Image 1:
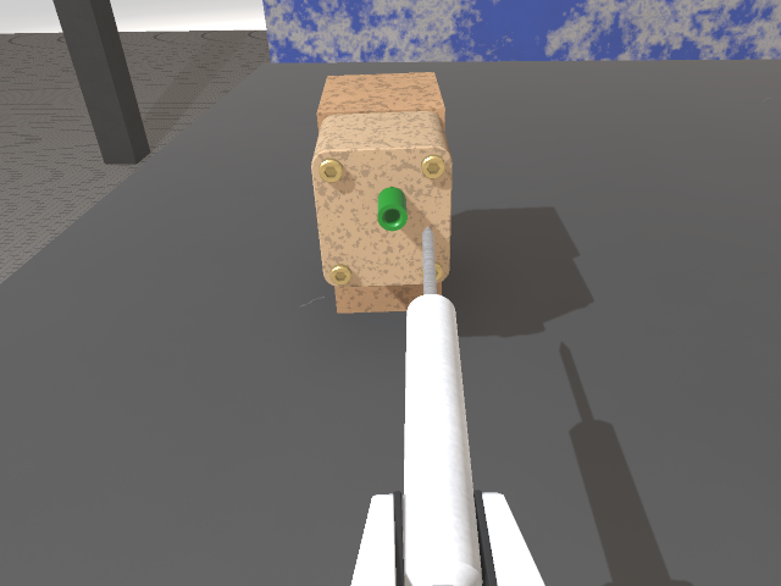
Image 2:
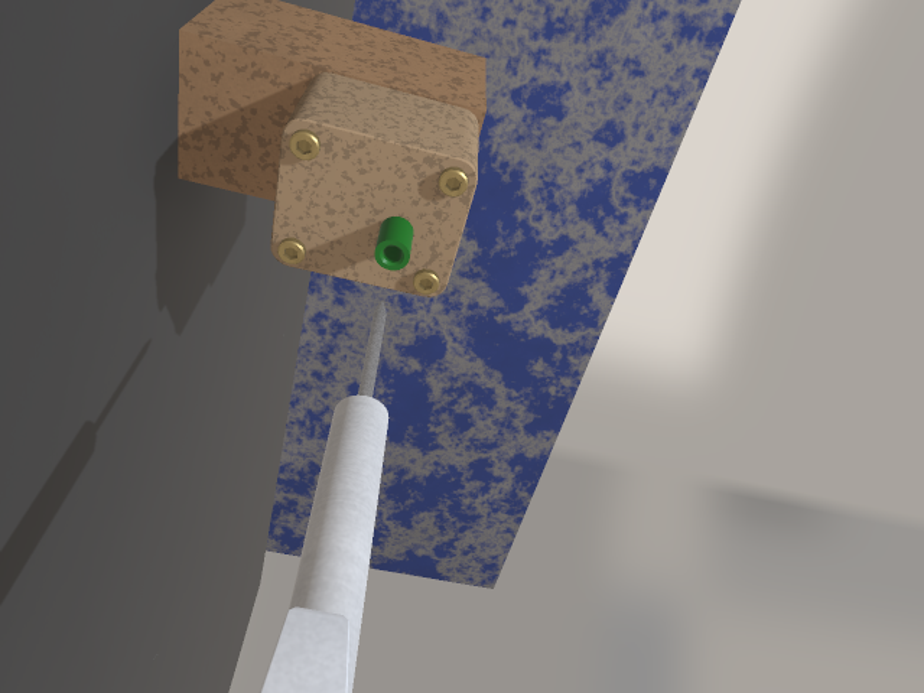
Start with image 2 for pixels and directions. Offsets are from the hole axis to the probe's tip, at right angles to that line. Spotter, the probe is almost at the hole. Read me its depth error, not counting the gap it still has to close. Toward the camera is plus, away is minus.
-9 mm
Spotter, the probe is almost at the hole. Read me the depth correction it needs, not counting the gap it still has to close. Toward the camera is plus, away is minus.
+9 mm
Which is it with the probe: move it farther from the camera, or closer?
Move it closer to the camera, 9 mm.
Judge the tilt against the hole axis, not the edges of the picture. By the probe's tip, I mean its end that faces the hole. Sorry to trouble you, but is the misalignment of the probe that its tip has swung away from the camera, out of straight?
Yes
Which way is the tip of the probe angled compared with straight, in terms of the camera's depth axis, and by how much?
Away from the camera, 3°
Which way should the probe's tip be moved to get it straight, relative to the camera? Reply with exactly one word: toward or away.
toward
